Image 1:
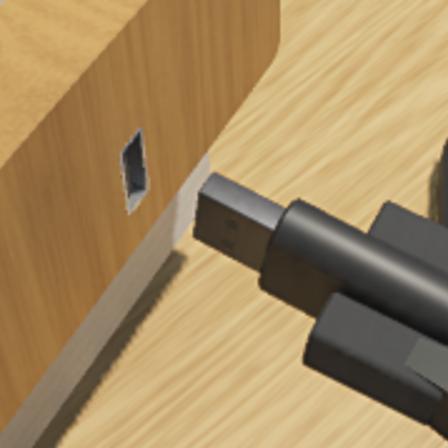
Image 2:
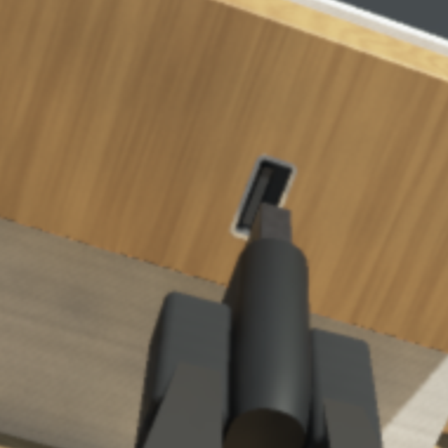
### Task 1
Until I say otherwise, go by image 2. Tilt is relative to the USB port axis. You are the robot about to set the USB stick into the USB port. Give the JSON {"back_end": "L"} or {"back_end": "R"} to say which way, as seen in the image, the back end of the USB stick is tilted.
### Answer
{"back_end": "L"}
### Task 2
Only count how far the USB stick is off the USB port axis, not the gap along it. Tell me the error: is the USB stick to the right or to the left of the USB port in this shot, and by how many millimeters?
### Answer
To the left, 1 millimeter
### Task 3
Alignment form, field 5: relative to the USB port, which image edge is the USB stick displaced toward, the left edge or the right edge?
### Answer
Left edge
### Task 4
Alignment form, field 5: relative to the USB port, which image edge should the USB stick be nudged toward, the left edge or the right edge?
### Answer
Right edge
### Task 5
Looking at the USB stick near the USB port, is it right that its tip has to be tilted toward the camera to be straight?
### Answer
No
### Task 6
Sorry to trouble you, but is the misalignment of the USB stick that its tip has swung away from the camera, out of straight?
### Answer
No
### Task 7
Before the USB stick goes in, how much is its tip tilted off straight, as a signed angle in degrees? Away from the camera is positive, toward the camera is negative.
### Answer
-9°
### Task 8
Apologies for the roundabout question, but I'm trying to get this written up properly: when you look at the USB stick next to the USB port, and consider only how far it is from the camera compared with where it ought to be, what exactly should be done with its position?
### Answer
Move it closer to the camera
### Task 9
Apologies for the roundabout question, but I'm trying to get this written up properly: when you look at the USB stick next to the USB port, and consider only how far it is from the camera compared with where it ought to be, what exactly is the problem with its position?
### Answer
It's too far from the camera
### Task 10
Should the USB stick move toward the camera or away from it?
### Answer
toward
